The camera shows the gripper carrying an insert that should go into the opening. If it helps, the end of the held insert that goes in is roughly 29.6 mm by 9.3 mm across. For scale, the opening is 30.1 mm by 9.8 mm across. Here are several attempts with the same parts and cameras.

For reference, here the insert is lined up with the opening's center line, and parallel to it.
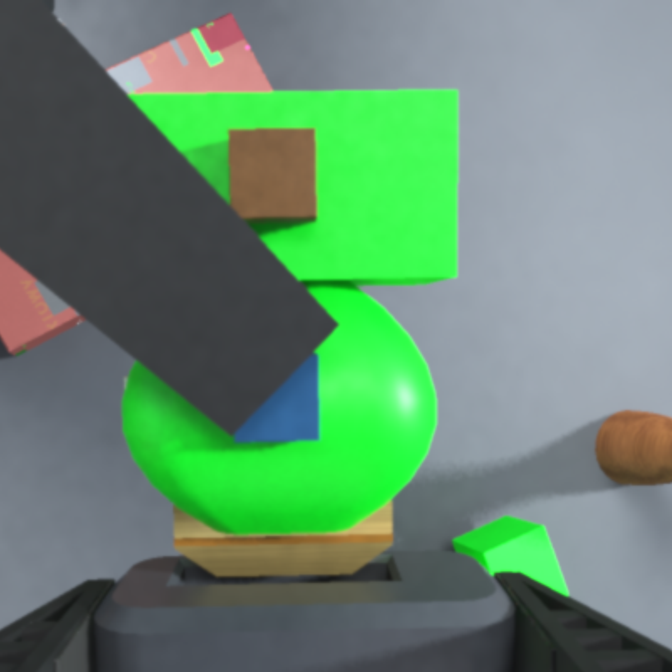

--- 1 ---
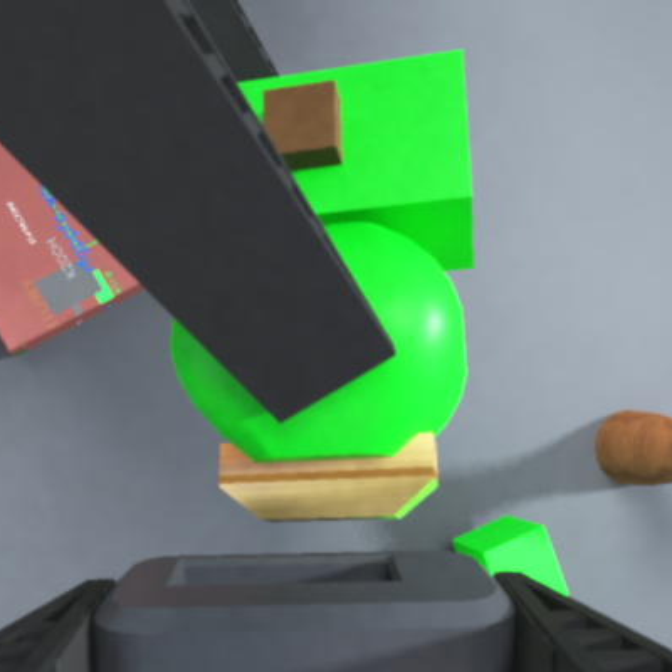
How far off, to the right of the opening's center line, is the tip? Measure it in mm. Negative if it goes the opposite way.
6.6
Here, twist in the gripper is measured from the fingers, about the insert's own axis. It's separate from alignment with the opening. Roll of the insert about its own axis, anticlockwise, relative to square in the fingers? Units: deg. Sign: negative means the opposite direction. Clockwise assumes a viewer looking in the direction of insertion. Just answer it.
-10.4
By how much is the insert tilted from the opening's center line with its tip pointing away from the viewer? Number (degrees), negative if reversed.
-19.2
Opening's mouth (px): (285, 569)

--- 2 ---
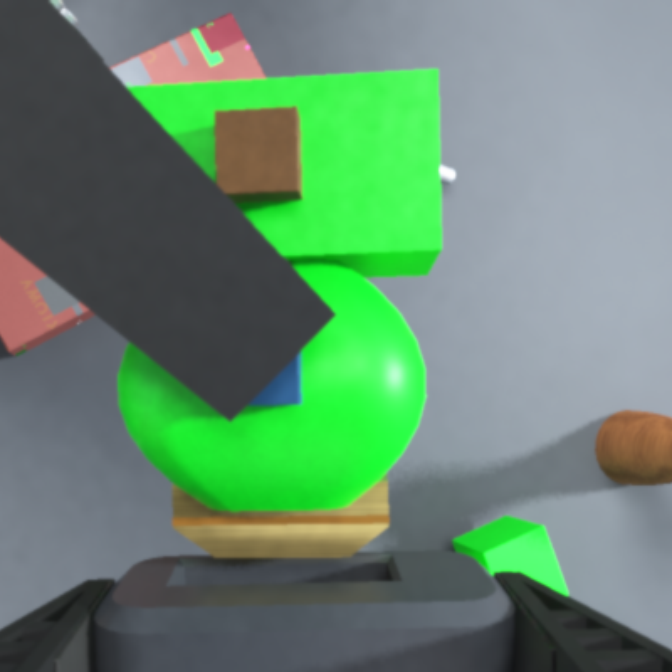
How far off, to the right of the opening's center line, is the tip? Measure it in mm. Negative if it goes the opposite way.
0.0
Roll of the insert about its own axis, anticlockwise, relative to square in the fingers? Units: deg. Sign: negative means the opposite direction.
-5.3
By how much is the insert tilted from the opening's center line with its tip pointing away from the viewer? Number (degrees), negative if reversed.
-4.5
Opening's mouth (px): (285, 569)

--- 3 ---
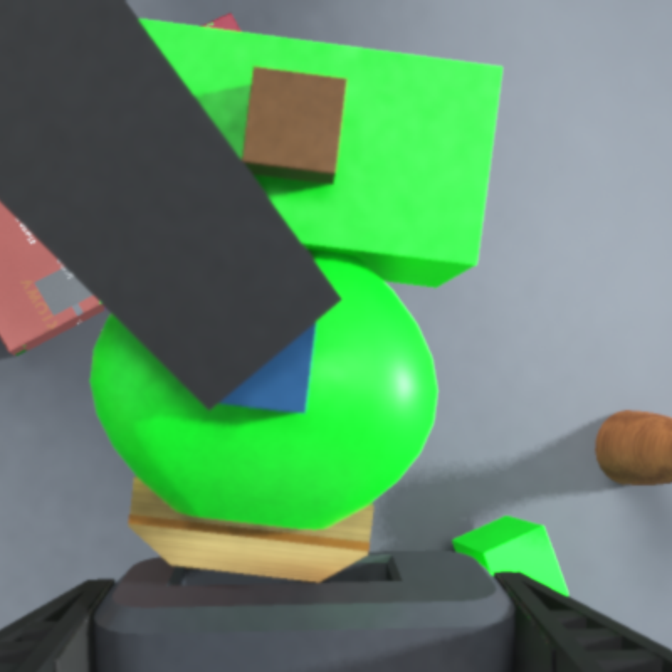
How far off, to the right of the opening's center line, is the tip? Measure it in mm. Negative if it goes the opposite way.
-5.2
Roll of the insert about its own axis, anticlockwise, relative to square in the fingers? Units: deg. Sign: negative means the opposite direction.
-0.3
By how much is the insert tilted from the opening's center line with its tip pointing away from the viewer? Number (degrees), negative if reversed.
-3.5
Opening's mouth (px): (285, 569)

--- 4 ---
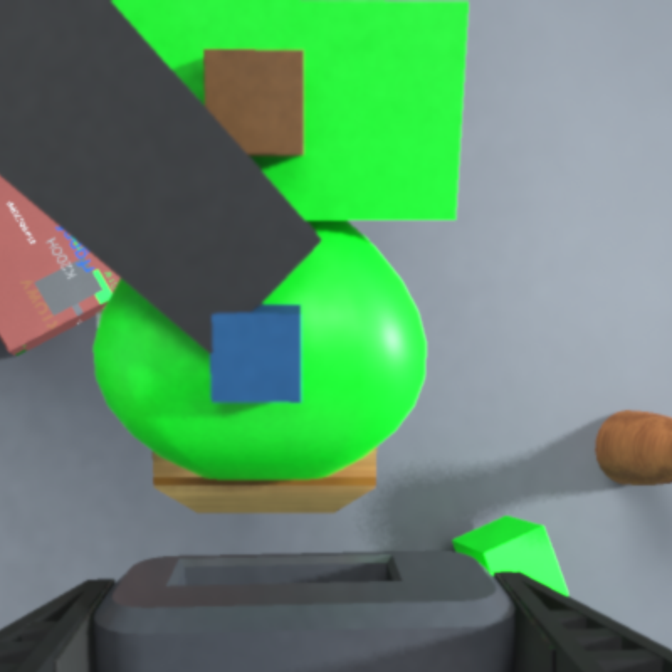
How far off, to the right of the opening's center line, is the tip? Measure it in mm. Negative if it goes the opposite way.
-2.4
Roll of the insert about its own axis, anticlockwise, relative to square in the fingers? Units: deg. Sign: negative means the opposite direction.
0.1
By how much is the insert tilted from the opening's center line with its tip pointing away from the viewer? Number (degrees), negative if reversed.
10.9
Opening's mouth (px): (285, 569)

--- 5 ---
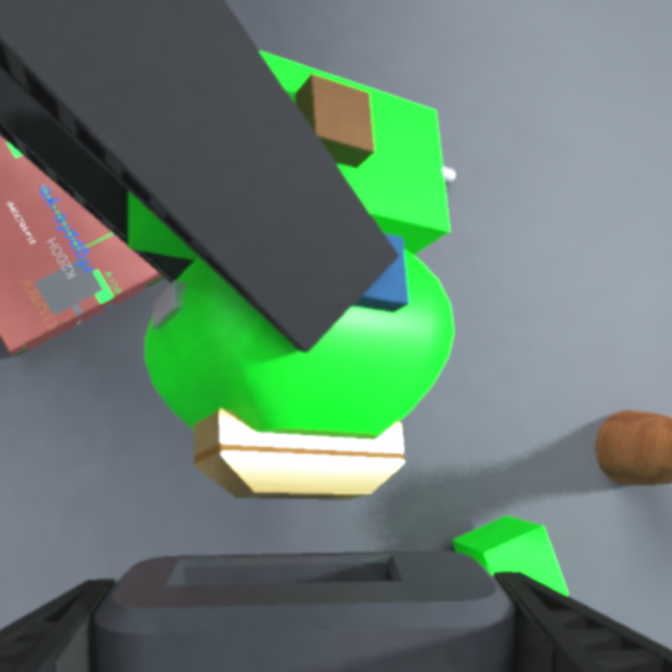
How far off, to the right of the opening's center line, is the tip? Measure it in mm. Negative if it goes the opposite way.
3.0
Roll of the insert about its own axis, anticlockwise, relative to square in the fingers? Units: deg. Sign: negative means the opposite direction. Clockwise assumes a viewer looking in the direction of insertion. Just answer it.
14.9
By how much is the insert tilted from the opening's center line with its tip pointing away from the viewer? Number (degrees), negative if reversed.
-20.9
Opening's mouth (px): (285, 569)

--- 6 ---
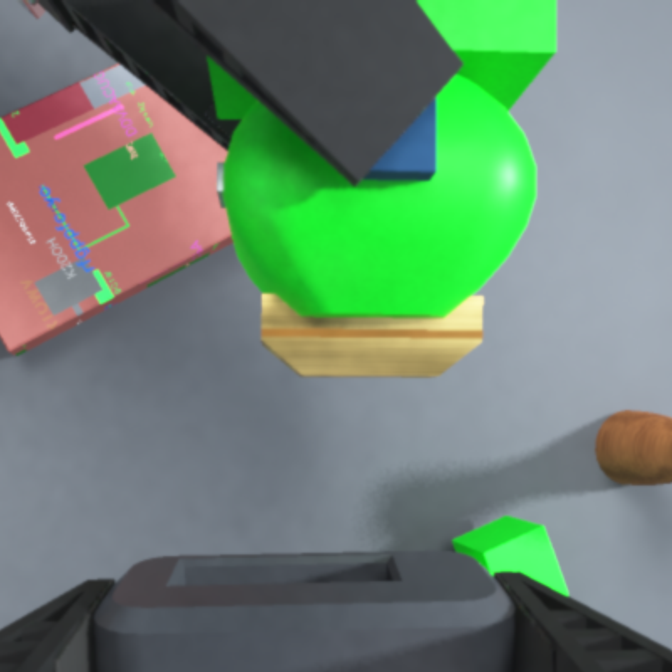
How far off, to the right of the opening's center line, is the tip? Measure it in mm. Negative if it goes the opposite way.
12.1
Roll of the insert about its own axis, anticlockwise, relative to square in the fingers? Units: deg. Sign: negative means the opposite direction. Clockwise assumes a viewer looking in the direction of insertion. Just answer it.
-0.1
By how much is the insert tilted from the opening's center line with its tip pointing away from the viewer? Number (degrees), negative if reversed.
-7.0
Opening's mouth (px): (285, 569)

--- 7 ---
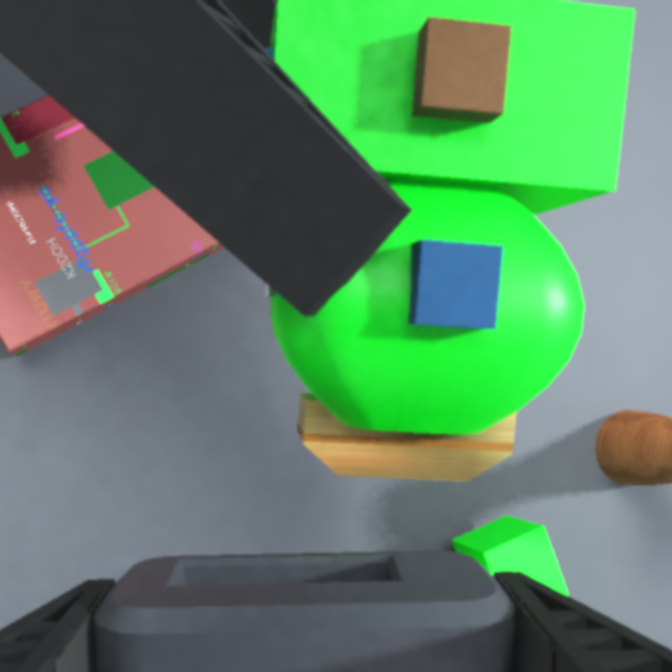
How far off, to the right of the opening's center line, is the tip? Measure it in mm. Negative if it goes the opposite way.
16.6
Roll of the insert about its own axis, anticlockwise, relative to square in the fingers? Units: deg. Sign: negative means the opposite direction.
31.8
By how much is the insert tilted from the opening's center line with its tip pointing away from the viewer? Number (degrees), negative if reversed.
0.1
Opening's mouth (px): (285, 569)
